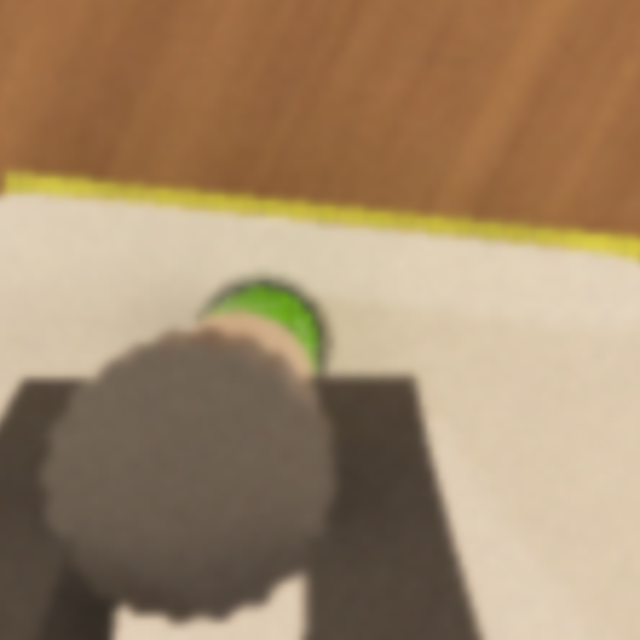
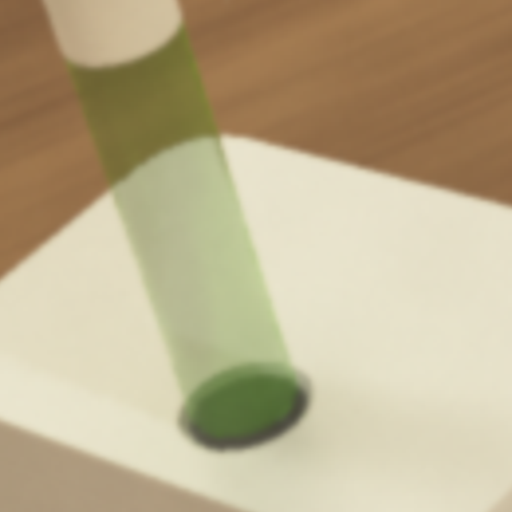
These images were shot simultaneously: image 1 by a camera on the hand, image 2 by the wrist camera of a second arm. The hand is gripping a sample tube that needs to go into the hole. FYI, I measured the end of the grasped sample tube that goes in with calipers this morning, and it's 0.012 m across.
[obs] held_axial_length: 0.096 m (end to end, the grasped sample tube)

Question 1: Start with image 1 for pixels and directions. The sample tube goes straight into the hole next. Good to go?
Yes. It's lined up and straight, so push it straight in.
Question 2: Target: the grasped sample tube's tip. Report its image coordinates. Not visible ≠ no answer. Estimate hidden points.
(262, 342)
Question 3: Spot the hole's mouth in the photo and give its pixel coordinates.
(262, 342)
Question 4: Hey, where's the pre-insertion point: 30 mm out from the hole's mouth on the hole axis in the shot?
(249, 367)
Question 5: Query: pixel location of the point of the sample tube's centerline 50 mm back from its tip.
(236, 391)
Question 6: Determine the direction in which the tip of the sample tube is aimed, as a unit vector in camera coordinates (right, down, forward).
[0.02, -0.11, 0.99]
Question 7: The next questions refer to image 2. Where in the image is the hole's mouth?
(245, 405)
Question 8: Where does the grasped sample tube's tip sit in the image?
(245, 404)
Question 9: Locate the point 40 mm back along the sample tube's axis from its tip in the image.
(141, 94)
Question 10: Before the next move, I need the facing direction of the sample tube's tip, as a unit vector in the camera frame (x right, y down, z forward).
[0.22, 0.79, 0.57]
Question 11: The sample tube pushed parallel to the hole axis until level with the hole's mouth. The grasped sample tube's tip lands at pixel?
(245, 405)
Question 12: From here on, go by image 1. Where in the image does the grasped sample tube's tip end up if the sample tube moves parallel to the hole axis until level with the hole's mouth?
(262, 342)
